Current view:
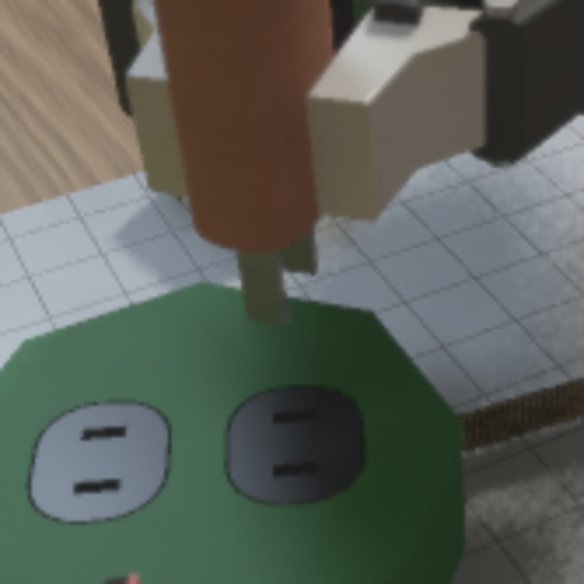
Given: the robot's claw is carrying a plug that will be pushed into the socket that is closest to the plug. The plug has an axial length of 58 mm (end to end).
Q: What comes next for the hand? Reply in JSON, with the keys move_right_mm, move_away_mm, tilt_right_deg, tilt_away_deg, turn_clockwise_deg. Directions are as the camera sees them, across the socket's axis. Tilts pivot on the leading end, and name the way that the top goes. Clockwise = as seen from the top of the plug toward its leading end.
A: {"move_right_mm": -1.4, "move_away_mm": -2.2, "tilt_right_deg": 0, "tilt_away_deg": 0, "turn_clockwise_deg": -22}
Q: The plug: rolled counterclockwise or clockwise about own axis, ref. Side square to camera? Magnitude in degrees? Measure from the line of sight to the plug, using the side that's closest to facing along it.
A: clockwise, 26°
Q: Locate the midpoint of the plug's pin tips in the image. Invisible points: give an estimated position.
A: (283, 295)
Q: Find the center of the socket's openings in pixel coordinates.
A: (294, 442)
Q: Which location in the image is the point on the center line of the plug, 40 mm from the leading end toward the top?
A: (251, 57)
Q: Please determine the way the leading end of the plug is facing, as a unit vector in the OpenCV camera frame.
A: [0.05, 0.74, 0.67]
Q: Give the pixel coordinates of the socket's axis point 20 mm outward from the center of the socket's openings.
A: (282, 350)
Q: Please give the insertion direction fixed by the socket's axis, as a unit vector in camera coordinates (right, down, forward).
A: [0.05, 0.74, 0.67]
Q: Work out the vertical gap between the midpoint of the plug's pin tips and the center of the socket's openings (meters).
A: 0.0288 m
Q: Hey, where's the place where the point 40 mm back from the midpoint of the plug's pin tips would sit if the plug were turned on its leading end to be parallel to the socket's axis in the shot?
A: (251, 57)
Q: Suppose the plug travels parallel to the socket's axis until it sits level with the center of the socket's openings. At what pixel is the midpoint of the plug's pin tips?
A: (302, 432)
